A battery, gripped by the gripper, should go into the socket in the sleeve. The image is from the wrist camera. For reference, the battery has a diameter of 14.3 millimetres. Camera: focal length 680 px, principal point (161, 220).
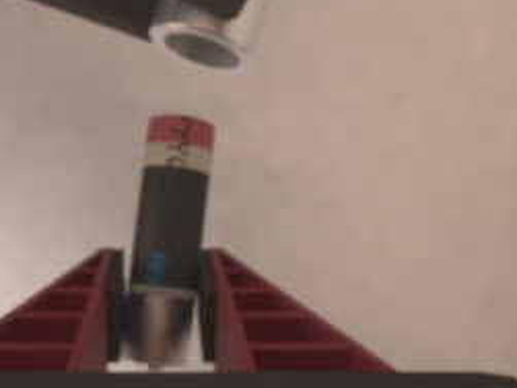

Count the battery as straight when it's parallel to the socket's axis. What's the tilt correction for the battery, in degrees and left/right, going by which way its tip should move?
11° right
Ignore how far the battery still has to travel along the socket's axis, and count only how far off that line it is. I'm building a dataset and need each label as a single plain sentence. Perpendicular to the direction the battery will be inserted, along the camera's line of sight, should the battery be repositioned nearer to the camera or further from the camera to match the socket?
It should be repositioned nearer to the camera.
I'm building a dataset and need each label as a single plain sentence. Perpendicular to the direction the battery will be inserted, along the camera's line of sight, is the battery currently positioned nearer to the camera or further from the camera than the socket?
It is positioned further from the camera.
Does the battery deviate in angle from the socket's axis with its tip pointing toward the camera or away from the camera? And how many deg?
away, 2 degrees
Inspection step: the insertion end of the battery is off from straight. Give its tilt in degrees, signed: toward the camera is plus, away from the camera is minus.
-2°
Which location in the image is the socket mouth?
(201, 51)
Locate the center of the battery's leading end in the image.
(182, 123)
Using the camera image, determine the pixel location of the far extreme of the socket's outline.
(197, 63)
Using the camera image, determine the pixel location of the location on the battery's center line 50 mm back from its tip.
(152, 362)
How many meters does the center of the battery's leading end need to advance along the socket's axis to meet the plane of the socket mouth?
0.0106 m
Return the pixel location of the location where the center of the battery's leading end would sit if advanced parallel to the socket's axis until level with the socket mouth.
(197, 76)
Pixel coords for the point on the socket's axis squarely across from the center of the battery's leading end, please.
(184, 103)
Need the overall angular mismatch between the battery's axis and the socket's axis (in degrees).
11 degrees
